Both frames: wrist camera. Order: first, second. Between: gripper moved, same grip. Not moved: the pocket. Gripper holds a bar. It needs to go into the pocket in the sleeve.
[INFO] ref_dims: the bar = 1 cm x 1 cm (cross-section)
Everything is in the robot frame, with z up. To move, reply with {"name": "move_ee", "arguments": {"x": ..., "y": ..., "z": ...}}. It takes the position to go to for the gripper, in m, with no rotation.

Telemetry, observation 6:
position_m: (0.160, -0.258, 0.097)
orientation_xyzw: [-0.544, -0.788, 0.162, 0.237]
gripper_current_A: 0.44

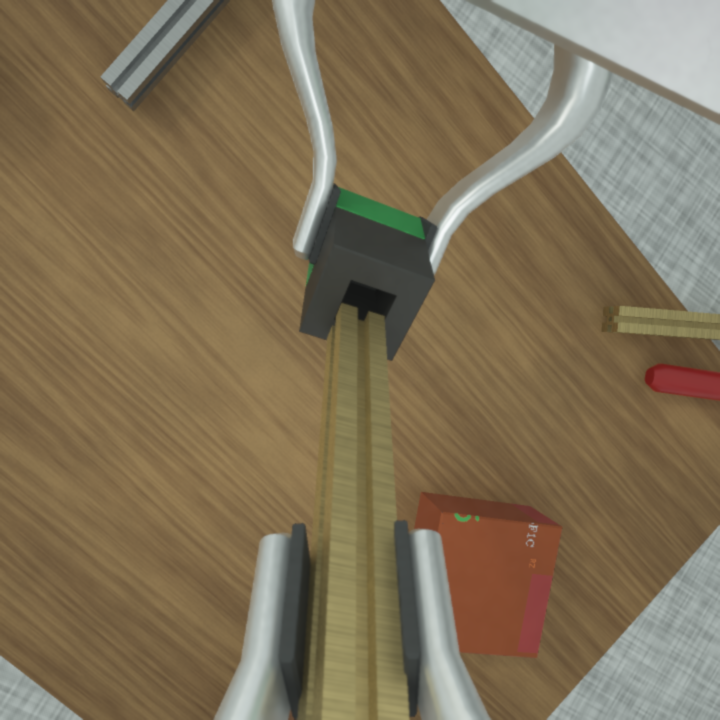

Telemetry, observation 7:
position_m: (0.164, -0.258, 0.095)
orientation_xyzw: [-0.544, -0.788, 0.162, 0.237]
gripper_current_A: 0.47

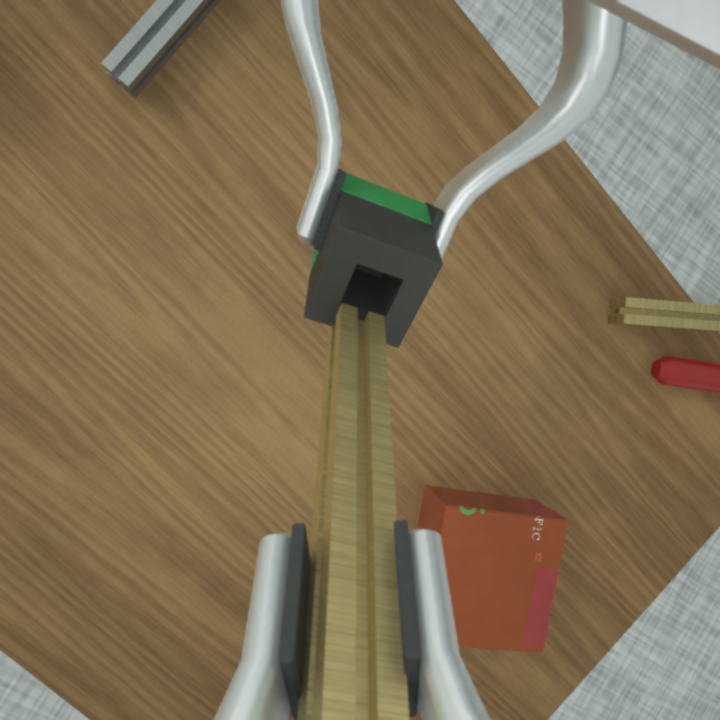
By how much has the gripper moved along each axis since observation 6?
(0.004, 0.000, -0.002)
